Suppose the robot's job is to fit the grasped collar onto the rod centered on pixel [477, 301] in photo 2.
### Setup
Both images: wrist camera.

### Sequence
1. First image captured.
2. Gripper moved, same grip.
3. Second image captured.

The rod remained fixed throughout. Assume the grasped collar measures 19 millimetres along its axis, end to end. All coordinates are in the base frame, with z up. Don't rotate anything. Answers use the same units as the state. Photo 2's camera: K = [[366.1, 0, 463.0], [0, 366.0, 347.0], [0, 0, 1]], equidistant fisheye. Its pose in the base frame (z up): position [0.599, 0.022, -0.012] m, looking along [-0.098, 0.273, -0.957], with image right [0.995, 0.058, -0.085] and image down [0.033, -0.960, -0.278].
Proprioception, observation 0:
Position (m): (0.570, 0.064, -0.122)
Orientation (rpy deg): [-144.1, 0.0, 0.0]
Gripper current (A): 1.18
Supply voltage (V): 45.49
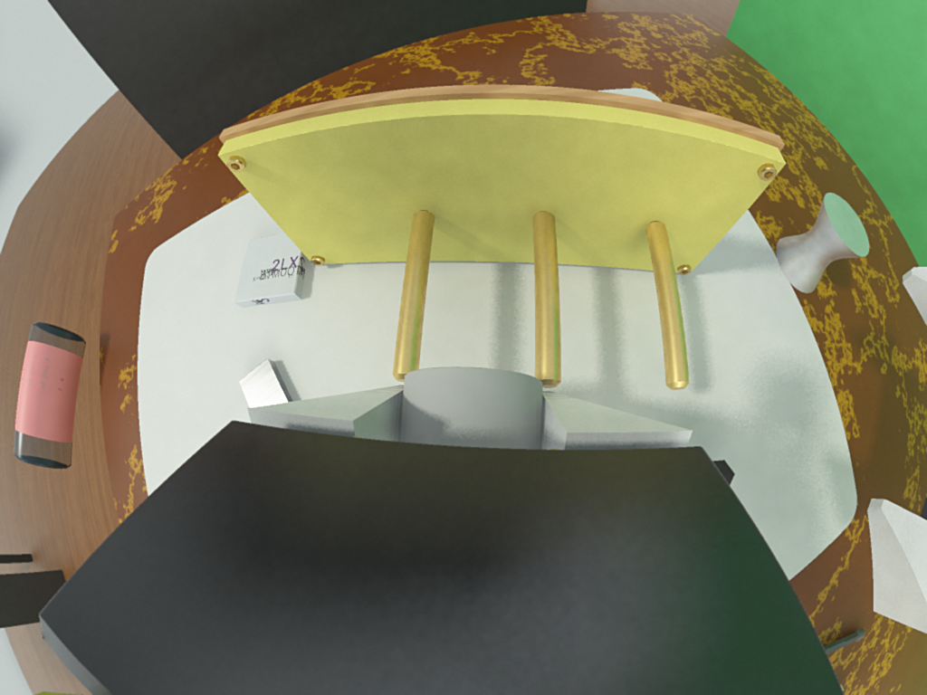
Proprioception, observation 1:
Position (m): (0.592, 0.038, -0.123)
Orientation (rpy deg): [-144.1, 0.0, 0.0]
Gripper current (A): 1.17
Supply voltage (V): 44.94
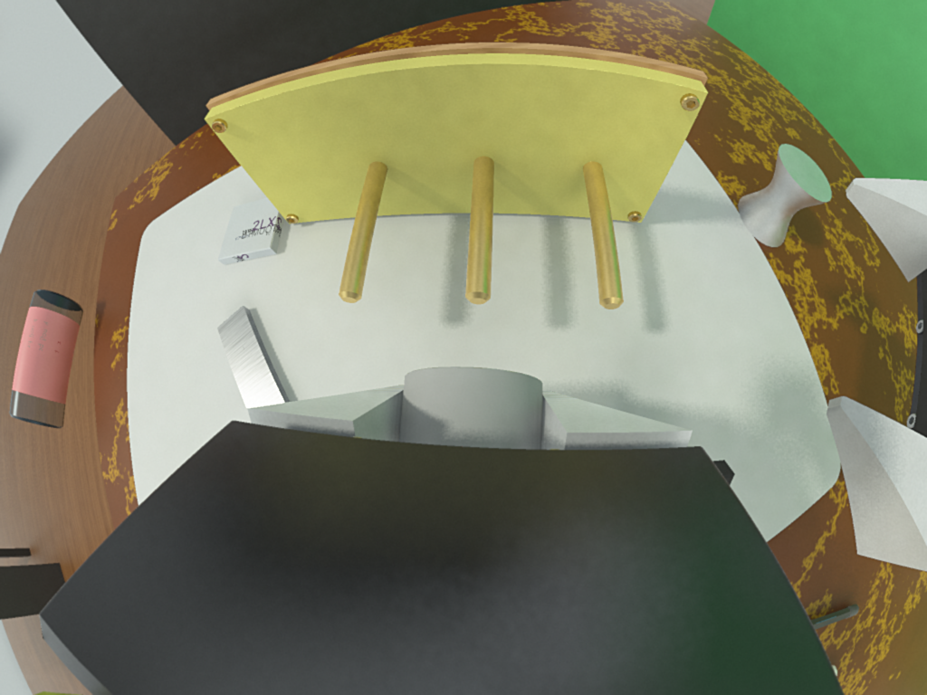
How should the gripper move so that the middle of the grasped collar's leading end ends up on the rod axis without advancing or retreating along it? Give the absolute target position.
(0.592, 0.038, -0.126)
